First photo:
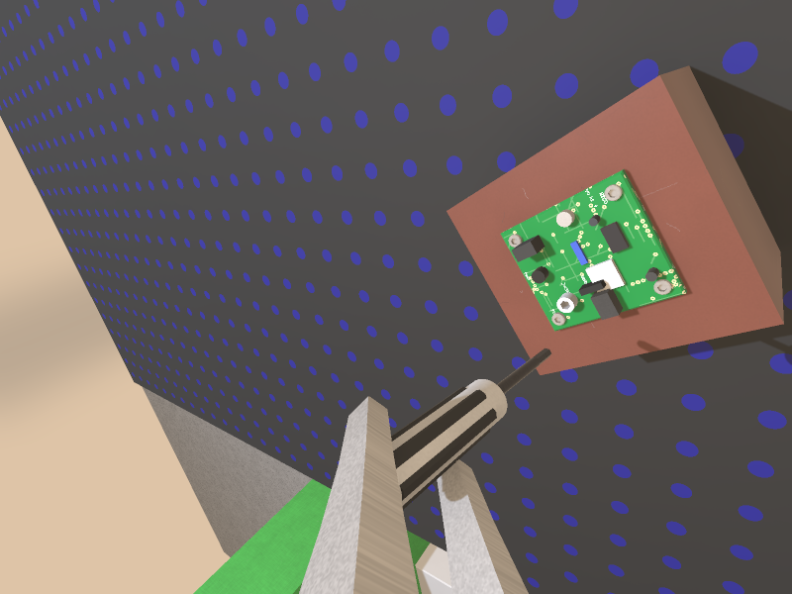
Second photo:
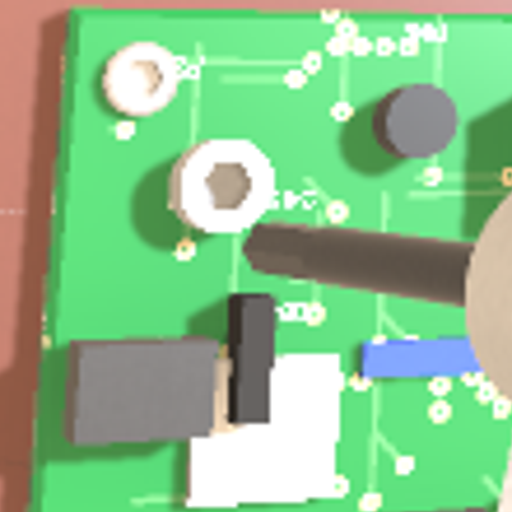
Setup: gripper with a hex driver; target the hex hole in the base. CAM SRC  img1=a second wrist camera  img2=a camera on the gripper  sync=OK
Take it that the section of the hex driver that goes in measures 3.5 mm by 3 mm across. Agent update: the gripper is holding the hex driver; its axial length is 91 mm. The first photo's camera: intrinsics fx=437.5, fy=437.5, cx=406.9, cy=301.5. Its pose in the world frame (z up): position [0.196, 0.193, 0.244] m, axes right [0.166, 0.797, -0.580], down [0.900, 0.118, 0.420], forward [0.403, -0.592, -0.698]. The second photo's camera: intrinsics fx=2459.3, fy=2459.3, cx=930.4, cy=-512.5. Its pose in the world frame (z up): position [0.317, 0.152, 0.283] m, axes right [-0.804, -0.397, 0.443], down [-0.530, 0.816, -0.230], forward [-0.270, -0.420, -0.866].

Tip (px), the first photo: (547, 352)
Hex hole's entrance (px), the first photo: (565, 305)
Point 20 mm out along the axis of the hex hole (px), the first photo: (548, 327)
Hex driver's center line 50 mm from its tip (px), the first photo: (470, 412)
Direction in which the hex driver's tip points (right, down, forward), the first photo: [0.65, -0.25, 0.72]
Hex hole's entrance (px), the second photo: (227, 185)
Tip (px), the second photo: (265, 246)
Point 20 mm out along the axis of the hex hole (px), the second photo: (282, 190)
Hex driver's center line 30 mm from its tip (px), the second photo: (477, 276)
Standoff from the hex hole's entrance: 33.9 mm
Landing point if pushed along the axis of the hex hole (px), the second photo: (173, 230)
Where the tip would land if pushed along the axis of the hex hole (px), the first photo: (576, 311)

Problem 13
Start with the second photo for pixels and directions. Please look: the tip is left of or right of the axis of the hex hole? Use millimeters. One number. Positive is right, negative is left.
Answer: -3.8

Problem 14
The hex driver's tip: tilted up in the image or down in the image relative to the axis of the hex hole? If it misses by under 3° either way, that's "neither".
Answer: neither

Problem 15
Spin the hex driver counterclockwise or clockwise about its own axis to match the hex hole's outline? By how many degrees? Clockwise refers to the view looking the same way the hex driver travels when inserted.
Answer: Clockwise, 2.9°

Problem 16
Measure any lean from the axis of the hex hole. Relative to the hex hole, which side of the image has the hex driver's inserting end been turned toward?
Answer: Left

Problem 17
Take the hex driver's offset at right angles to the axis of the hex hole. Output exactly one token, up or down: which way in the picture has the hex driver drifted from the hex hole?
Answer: down

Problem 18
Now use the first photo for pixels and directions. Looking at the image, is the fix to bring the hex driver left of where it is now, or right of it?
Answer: The fix is to bring it left.

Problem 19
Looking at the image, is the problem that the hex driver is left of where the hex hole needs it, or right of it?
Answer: It's right of it.
